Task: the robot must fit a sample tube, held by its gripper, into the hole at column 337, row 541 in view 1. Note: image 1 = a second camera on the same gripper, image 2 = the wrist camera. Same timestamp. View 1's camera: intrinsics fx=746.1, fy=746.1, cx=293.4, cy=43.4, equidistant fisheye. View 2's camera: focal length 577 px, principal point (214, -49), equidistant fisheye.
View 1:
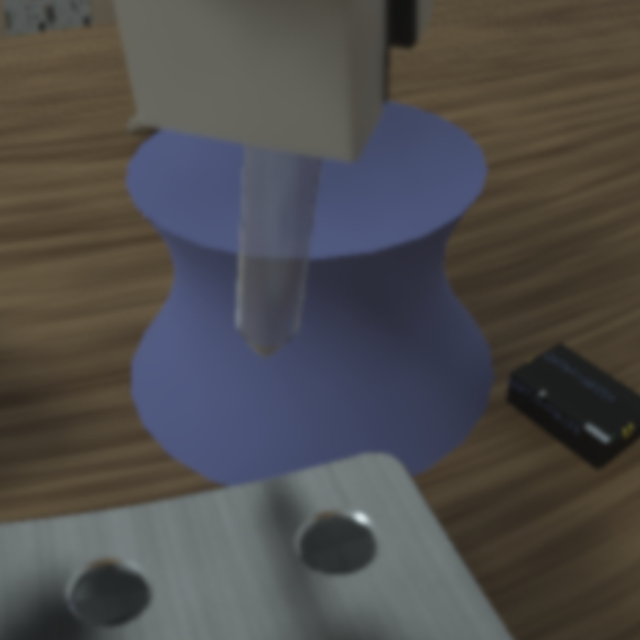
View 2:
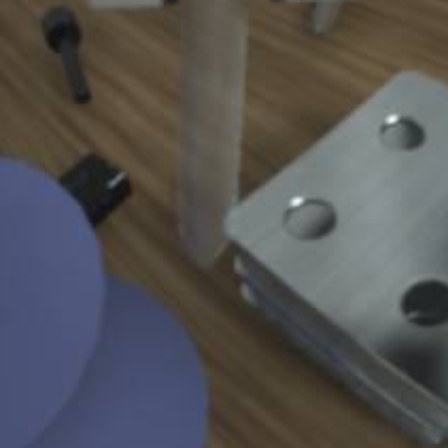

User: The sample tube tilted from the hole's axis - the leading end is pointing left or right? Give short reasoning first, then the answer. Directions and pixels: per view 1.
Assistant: Leading end at (264, 352)
30 mm back along its center line: (277, 220)
If it were straight, that would be at (253, 185)
The difference has a component of 24.1 px right
At about 7.63 px/mm, that's 24.1 / 7.63 = 3.2 mm
Its tail end leans asin(3.2 / 30) = 6° that way, so its leading end points left
Final answer: left

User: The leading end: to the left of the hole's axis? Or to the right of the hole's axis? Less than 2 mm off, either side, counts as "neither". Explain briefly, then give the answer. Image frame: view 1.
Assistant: Leading end at (264, 352), hole at (337, 541)
Gap along the axis ≈ 16.0 mm
Pushed straight in, it lands at (269, 422)
Its miss has a component of 62.3 px left
Scale that way ≈ 6.52 px/mm
Offset = 62.3 / 6.52 = 9.6 mm
Final answer: left

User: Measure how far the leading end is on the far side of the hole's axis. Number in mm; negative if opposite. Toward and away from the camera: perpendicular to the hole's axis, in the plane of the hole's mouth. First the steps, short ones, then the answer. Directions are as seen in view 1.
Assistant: View 1: leading end at (264, 352), hole at (337, 541)
View 2: leading end at (205, 262), hole at (310, 217)
Let g be the gap along the axis, d the offset away from view 1's camera, and s the offset to the right in view 1
s ≈ -9.6 mm
In view 1 it looks 29.5 mm out along the axis: 0.57 g + 0.82 d + 0.06 s = 29.5
In view 2 it looks -6.7 mm out along the axis: 0.58 g - 0.34 d + 0.74 s = -6.7
Solving: g = 15.8 mm, d = 25.7 mm
Final answer: 25.7

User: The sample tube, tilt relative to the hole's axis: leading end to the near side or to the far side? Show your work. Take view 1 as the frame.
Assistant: If it were straight, the sample tube would be seen about 49° from end-on
It's seen about 34° from end-on
Its tail end leans 49 - 34 = 15° to the near side, so its leading end points to the far side
Final answer: far side
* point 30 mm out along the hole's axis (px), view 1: (338, 400)
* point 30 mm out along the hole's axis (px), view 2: (301, 124)
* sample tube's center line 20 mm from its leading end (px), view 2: (208, 178)
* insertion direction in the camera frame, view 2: [0.17, 0.87, 0.46]
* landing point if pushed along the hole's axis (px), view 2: (220, 301)
